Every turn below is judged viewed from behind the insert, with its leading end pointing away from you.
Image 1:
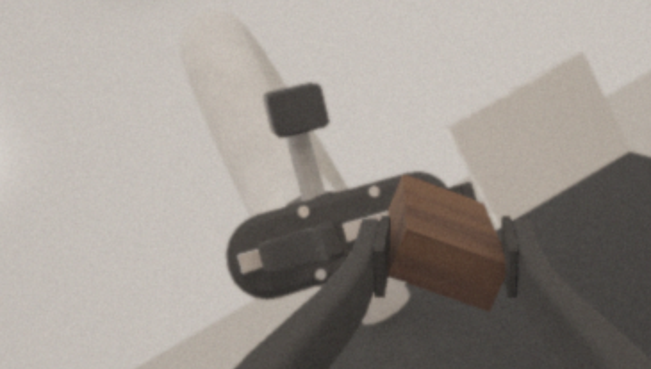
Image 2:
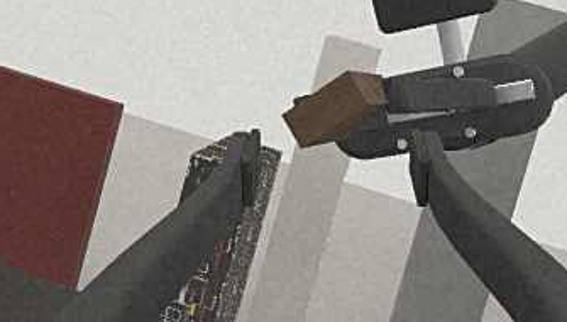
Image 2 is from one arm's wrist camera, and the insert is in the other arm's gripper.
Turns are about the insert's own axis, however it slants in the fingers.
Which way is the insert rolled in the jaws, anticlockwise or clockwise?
Clockwise

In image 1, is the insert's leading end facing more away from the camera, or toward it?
Away

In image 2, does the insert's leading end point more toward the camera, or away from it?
Toward

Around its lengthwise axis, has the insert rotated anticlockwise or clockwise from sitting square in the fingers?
Clockwise
